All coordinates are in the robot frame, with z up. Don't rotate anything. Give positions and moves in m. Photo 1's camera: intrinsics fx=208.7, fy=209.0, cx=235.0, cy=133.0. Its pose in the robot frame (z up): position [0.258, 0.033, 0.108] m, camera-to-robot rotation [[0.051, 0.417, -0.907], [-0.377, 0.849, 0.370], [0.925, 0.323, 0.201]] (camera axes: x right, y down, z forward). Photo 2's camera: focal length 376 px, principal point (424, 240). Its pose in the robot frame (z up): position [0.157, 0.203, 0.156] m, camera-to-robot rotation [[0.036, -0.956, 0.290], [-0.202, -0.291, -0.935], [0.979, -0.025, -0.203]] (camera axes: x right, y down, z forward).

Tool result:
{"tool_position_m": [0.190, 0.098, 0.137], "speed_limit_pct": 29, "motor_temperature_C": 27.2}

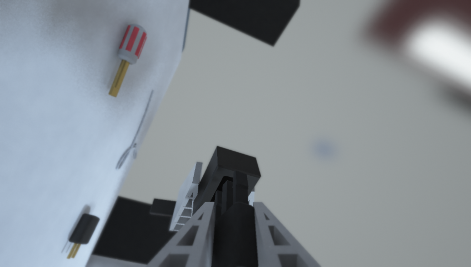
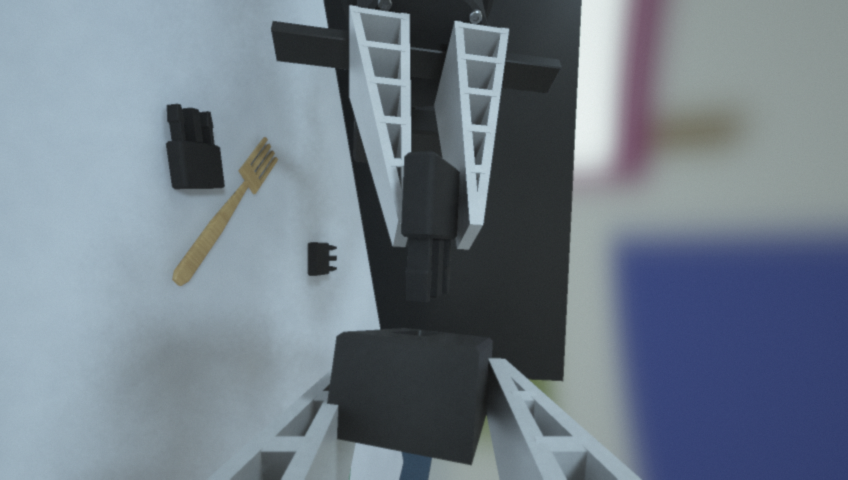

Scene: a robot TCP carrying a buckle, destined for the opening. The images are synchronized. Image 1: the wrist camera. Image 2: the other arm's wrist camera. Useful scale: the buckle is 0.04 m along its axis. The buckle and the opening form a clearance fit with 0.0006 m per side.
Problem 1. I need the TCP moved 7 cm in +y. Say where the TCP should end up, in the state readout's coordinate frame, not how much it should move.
[0.190, 0.168, 0.137]
